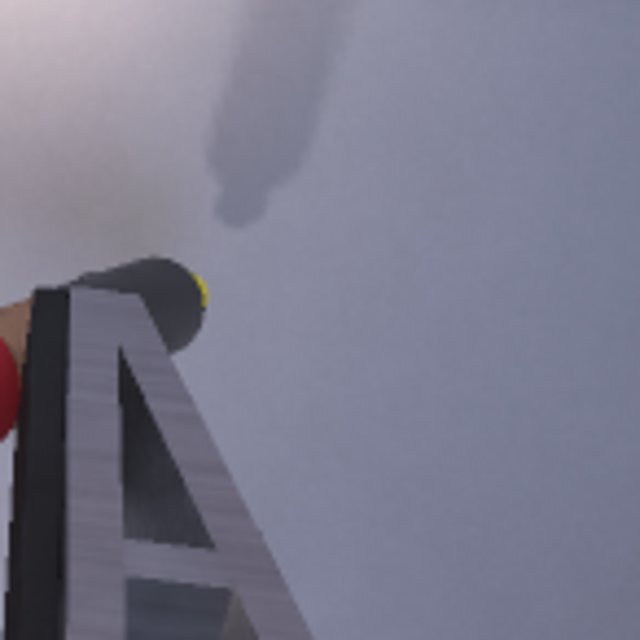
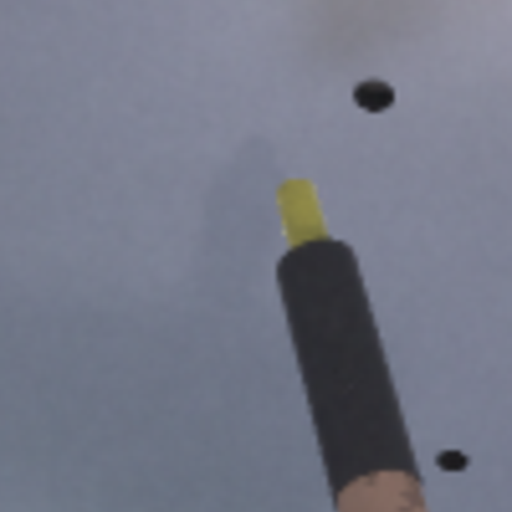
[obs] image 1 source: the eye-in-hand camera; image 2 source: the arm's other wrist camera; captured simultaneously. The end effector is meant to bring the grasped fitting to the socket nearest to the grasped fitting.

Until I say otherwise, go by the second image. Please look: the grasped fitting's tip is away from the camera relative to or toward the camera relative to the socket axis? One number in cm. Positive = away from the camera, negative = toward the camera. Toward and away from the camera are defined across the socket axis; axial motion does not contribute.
0.34
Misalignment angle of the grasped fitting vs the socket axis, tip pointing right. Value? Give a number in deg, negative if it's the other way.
-19
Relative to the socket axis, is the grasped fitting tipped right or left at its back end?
Right
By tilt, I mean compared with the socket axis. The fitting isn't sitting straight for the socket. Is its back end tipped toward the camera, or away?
Away
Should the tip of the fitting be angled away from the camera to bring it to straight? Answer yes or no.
yes
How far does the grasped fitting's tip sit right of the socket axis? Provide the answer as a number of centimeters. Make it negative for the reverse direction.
-0.57
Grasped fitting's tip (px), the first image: (185, 294)
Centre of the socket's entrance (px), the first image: (94, 294)
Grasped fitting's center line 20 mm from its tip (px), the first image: (116, 322)
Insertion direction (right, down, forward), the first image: [0.10, -0.22, 0.97]
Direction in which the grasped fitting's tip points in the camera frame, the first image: [0.41, -0.11, 0.91]
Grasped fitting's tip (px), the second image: (294, 191)
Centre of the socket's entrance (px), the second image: (374, 95)
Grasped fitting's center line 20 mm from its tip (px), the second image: (342, 363)
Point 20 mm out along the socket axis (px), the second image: (353, 239)
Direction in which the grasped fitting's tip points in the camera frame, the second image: [-0.18, -0.83, 0.53]
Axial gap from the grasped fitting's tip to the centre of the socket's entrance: 1.14 cm
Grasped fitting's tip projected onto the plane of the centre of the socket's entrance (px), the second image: (309, 113)
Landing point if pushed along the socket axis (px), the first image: (173, 265)
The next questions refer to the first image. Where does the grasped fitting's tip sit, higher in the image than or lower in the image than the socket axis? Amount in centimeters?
Higher, 0.25 cm
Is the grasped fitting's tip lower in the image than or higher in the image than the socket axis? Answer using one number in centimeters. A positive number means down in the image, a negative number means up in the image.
-0.25
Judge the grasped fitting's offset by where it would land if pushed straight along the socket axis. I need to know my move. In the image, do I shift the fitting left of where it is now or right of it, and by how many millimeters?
Left of it, 6.1 mm
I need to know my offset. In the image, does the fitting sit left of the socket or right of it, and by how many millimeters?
Right of it, 6.1 mm
